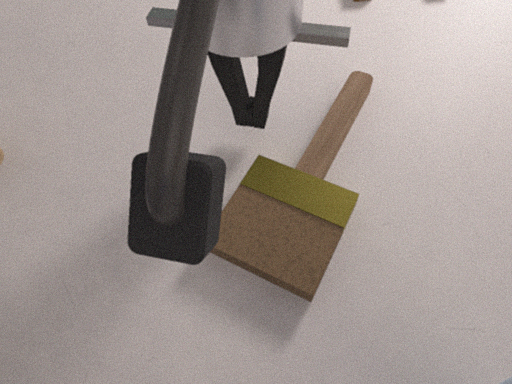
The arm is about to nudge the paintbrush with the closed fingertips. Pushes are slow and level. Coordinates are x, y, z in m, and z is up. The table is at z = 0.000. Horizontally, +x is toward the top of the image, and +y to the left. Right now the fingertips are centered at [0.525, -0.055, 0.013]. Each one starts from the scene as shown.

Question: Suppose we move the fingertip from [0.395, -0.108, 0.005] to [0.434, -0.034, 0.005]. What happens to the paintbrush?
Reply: It slides, and turns clockwise by about 40° (seen from above).

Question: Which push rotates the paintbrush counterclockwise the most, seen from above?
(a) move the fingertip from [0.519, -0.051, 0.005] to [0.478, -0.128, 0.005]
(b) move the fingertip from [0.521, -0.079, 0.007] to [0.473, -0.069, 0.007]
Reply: (b)

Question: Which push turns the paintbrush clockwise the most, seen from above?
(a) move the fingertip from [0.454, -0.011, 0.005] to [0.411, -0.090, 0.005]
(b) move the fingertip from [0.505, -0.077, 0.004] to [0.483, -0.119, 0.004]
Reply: (b)
